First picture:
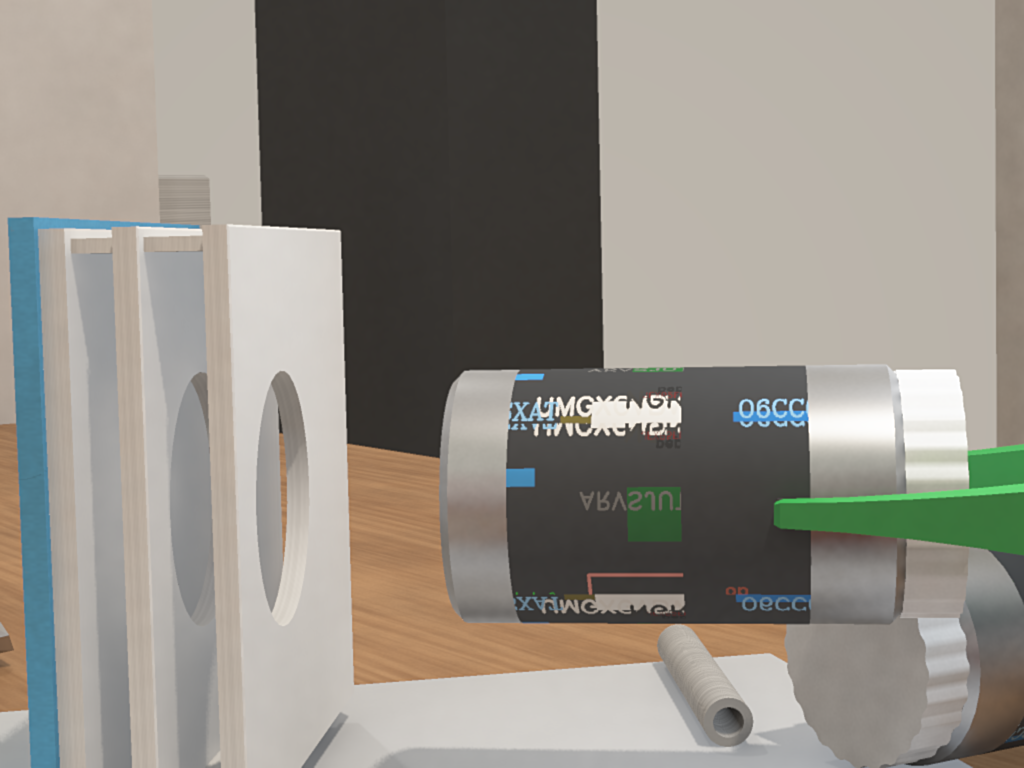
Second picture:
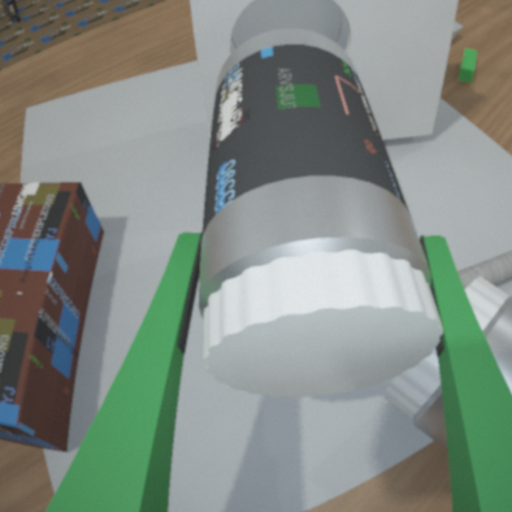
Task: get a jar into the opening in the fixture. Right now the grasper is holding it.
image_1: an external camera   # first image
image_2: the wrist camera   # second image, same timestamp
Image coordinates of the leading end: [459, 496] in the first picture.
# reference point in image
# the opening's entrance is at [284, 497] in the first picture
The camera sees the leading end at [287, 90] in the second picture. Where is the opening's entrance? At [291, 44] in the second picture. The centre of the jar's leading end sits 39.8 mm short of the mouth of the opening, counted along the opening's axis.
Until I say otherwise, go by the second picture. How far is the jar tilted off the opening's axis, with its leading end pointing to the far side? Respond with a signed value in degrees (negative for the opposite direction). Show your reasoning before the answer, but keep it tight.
If it were straight, the jar would be seen about 34° from end-on
It's seen about 33° from end-on
Its rear end leans 34 - 33 = 1° to the near side, so its leading end points to the far side
Answer: 1
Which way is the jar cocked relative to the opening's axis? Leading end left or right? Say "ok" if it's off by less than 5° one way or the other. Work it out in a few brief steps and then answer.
Leading end at [287, 90]
50 mm back along its center line: [299, 184]
If it were straight, that would be at [308, 183]
The difference has a component of 8.1 px left
At about 3.4 px/mm, that's 8.1 / 3.4 = 2.4 mm
Its rear end leans asin(2.4 / 50) = 3° that way, so its leading end points right
Answer: ok
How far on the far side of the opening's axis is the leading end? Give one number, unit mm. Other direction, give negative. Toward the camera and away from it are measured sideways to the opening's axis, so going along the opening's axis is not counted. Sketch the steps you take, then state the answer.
The second picture: leading end at [287, 90], opening at [291, 44]
The first picture: leading end at [459, 496], opening at [284, 497]
Let g be the gap along the axis, d the offset away from the second picture's camera, and s the offset to the right in the second picture
s ≈ -6.2 mm
In the second picture it looks 16.8 mm out along the axis: 0.47 g + 0.88 d + 0.03 s = 16.8
In the first picture it looks 37.6 mm out along the axis: 0.98 g + 0.07 d + 0.2 s = 37.6
Solving: g = 39.8 mm, d = -1.9 mm
Answer: -1.9
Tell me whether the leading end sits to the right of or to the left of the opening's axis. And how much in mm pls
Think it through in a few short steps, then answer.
Leading end at [287, 90], opening at [291, 44]
Gap along the axis ≈ 39.8 mm
Pushed straight in, it lands at [277, 43]
Its miss has a component of 13.5 px left
Scale that way ≈ 2.18 px/mm
Offset = 13.5 / 2.18 = 6.2 mm
Answer: left, 6.2 mm
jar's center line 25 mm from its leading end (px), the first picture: [574, 495]
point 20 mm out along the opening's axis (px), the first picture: [373, 496]
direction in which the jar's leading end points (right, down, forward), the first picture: [-0.99, 0.01, 0.13]
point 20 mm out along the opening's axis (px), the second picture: [297, 65]
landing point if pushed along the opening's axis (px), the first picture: [278, 498]
